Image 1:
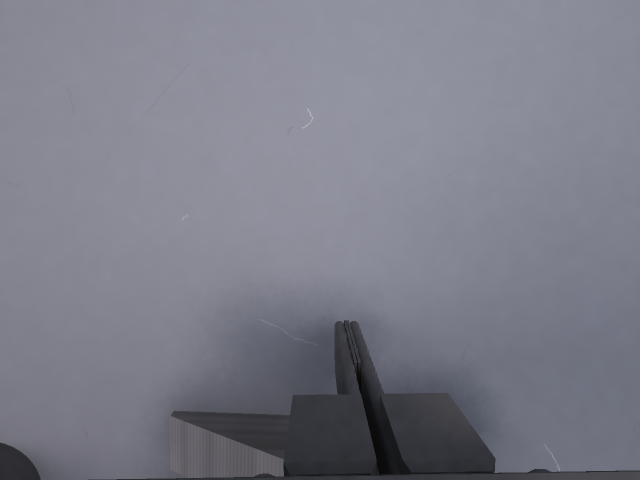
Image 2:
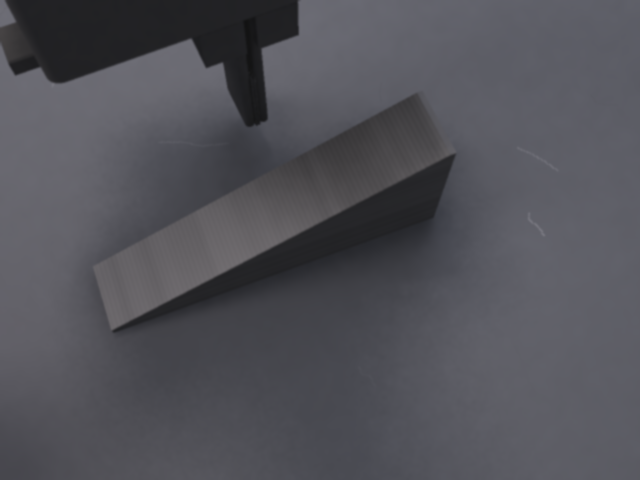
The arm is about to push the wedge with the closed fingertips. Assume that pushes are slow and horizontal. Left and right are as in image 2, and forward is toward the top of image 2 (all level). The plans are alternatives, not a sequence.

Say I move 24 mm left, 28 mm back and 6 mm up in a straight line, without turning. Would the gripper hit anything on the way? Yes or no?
No

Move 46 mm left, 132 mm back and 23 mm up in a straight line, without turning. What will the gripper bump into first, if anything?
The wedge

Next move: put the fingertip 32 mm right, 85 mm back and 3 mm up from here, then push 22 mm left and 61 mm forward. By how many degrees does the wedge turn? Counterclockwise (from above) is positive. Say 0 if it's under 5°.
-51

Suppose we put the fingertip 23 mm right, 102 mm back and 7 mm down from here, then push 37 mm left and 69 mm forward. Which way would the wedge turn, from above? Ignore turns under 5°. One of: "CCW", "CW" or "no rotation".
CW

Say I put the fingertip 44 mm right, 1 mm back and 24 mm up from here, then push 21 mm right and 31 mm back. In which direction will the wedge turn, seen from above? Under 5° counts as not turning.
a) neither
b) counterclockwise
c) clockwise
c

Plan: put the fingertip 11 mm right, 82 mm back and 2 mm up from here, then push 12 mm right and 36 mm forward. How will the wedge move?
It slides, and turns clockwise by about 20° (seen from above).

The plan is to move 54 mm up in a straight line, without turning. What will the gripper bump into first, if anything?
Nothing

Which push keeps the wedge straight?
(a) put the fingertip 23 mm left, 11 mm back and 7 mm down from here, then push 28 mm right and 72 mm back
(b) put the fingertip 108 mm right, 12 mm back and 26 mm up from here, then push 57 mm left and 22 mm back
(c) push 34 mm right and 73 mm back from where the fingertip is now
(b)

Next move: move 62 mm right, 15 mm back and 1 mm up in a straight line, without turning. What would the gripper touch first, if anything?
The wedge

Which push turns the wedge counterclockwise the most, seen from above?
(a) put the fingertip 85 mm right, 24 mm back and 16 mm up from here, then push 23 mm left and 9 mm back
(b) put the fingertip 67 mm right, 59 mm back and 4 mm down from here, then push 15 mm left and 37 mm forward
(b)
